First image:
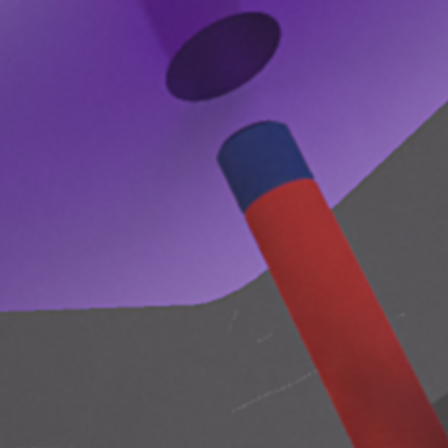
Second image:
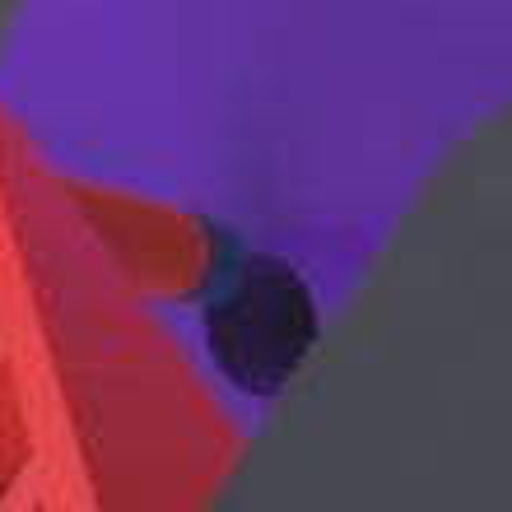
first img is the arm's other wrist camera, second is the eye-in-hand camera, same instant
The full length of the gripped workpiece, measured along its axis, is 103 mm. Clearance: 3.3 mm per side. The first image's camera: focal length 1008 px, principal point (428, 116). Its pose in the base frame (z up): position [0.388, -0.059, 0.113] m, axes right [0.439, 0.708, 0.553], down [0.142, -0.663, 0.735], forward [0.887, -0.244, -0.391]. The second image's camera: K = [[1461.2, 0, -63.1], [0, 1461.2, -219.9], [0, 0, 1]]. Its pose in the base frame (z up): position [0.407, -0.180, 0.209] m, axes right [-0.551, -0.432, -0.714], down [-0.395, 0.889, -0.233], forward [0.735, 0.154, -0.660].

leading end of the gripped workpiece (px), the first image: (250, 138)
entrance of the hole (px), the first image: (224, 58)
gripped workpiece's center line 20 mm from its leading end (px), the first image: (312, 263)
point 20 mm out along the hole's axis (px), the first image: (299, 169)
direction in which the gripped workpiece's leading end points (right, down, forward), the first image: [-0.47, -0.81, 0.34]
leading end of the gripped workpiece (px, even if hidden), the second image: (212, 261)
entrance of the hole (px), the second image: (258, 324)
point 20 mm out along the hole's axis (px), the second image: (164, 326)
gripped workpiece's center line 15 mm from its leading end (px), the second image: (145, 245)
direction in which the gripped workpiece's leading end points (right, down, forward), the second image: [0.66, 0.35, 0.66]
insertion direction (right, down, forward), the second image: [0.71, 0.23, 0.66]
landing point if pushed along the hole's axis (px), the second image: (251, 262)
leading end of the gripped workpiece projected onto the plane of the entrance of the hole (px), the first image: (220, 92)
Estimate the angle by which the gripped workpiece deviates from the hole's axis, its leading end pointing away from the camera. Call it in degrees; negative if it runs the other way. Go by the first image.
-4
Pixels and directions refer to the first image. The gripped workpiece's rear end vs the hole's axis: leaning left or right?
left
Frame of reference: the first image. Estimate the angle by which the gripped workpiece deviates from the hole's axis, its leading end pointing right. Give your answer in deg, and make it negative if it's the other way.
6
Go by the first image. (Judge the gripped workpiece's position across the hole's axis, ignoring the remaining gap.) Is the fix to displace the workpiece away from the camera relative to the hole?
No
